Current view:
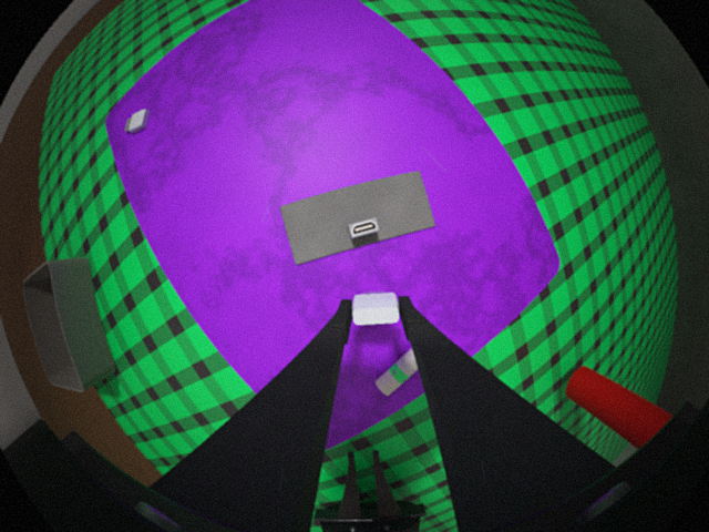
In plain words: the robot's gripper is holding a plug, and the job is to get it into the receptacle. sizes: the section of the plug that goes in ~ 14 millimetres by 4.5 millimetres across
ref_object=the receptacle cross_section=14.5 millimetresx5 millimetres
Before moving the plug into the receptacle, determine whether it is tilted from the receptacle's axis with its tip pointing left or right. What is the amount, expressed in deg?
right, 7 degrees
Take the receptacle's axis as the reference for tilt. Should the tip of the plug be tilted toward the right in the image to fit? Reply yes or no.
no
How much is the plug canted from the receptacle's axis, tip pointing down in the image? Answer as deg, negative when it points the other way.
-6
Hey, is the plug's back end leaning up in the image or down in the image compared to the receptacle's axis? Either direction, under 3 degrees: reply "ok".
down
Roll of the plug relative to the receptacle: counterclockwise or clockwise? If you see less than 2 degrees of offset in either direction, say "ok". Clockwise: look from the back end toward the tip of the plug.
clockwise
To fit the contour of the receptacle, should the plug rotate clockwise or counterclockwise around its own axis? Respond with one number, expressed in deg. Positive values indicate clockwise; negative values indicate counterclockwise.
-11
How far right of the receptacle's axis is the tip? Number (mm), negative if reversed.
2.9
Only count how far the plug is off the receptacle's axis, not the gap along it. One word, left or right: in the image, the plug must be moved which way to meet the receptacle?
left
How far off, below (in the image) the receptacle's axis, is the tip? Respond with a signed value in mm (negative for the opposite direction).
37.0
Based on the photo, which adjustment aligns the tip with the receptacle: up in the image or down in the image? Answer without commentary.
up
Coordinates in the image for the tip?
[374, 295]
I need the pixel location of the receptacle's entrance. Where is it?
[363, 227]
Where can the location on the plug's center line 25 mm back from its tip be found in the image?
[375, 312]
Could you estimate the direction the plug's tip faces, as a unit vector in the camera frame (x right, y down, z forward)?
[0.04, -0.22, 0.97]
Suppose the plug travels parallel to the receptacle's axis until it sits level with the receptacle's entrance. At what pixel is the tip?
[368, 286]
